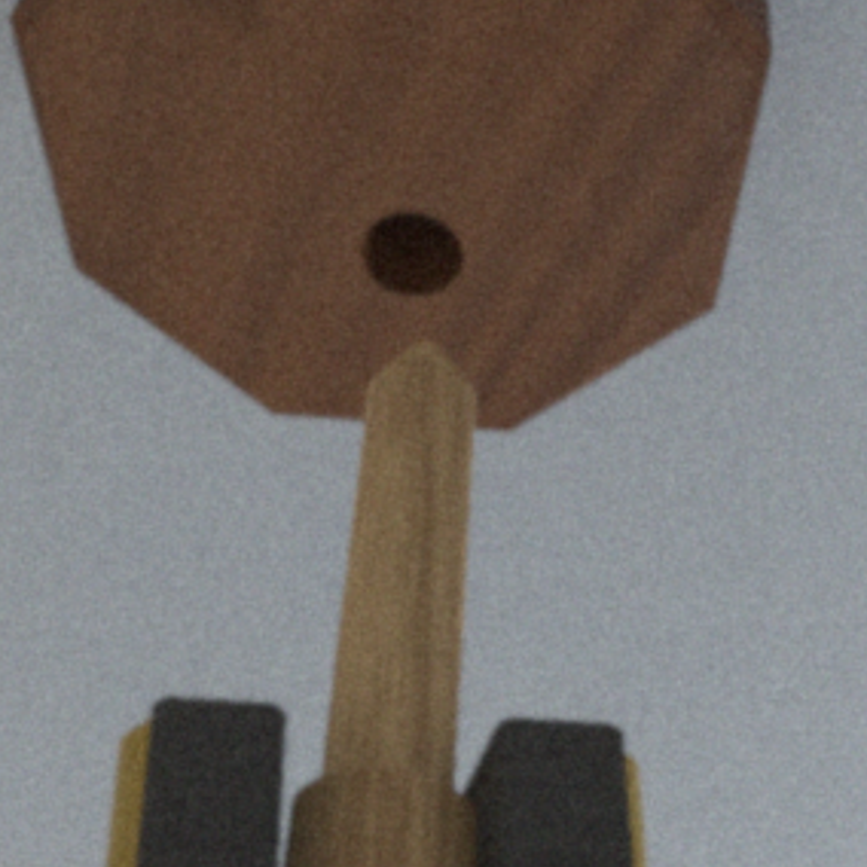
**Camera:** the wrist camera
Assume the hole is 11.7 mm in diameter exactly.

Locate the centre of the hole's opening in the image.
(411, 255)
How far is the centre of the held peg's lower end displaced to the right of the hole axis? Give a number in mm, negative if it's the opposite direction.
3.2
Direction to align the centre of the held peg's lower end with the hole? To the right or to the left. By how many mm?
Left, 3.2 mm
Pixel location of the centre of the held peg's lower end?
(425, 355)
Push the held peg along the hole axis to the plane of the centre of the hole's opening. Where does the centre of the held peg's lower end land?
(445, 224)
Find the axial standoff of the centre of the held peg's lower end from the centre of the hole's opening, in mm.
20.9 mm
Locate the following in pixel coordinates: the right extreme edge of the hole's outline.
(462, 264)
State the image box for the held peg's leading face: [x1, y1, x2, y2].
[407, 341, 443, 368]
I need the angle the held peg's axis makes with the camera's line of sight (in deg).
42 degrees
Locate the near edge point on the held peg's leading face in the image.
(427, 341)
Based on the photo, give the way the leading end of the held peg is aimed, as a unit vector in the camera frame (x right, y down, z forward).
[0.08, -0.80, 0.59]
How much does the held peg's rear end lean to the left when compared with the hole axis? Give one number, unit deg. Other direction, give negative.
-3
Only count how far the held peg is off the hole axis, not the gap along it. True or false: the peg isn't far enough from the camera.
True
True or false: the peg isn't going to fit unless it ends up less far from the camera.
False
